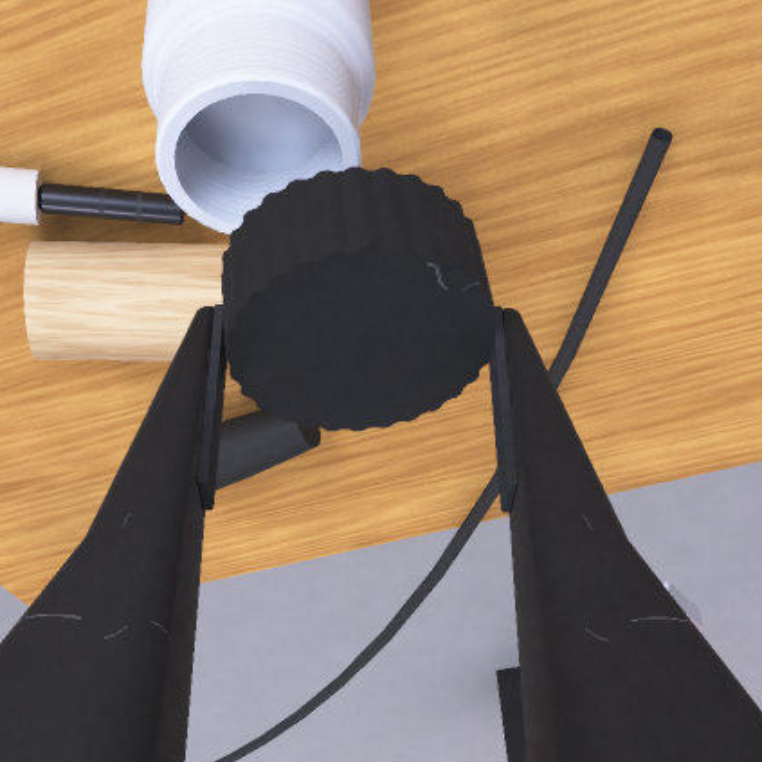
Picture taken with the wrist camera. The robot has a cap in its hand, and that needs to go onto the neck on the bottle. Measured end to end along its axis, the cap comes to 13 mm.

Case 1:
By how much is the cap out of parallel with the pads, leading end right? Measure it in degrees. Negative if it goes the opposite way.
-6
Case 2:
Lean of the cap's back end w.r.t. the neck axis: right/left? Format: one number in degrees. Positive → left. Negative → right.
-3
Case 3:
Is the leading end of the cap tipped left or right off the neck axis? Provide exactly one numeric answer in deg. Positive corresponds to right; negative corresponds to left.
-3
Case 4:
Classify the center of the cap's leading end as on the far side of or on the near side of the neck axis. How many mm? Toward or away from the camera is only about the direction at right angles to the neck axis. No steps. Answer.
far side, 3.0 mm
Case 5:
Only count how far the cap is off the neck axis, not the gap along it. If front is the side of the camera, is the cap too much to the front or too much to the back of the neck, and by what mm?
Too much to the back, 3.0 mm.
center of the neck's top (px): x=259, y=165
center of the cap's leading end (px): x=351, y=270
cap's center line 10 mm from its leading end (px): x=359, y=327
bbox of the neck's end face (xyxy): [159, 81, 356, 238]
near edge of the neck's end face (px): x=253, y=80
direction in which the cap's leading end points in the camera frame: [-0.11, -0.82, 0.56]
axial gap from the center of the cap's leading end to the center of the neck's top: 17.1 mm
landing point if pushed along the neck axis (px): x=345, y=181
